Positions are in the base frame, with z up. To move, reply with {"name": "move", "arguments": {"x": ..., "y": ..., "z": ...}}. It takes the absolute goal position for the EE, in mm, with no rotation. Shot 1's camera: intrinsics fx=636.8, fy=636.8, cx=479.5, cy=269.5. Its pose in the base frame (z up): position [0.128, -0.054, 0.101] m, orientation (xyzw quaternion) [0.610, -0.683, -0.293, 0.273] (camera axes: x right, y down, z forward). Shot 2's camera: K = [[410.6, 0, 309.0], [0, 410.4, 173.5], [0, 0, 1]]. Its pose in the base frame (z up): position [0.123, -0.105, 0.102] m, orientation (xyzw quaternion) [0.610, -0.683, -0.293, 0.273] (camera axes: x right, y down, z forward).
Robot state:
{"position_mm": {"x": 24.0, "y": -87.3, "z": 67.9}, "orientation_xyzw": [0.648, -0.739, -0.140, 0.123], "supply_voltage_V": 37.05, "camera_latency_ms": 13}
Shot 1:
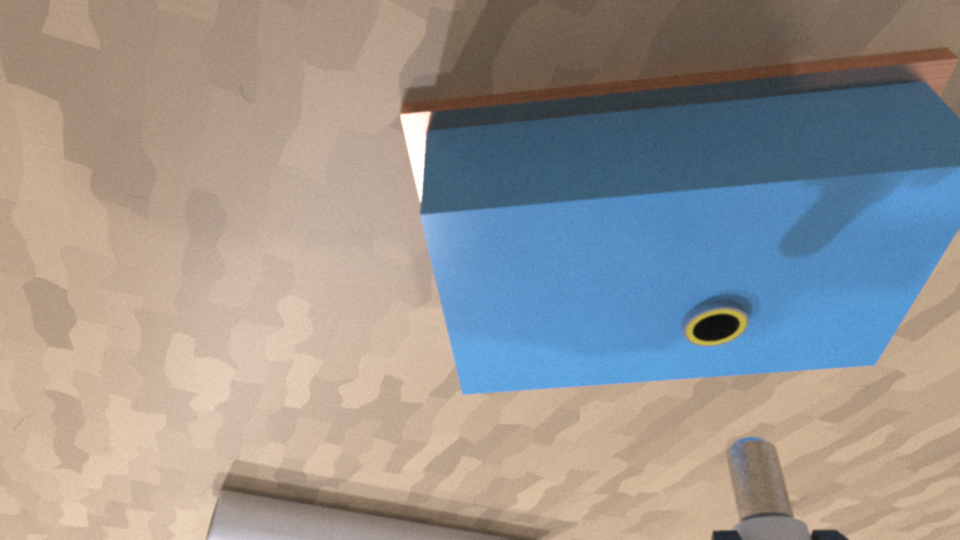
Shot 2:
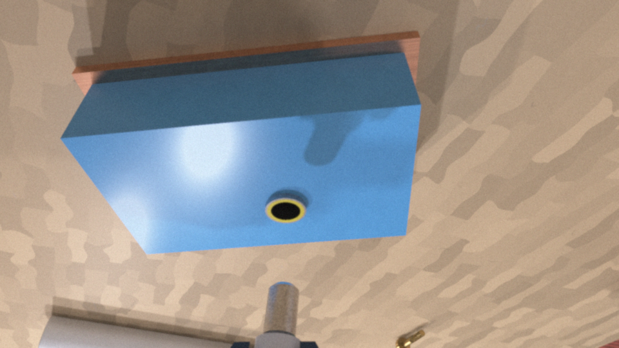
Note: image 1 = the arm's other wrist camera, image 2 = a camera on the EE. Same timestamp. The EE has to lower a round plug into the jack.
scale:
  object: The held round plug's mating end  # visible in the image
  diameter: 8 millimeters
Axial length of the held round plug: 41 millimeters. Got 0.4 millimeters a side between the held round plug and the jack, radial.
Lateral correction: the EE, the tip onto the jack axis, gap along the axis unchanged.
{"name": "move", "arguments": {"x": 26.3, "y": -87.5, "z": 67.9}}
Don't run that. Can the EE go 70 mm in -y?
{"name": "move", "arguments": {"x": 24.0, "y": -157.3, "z": 67.9}}
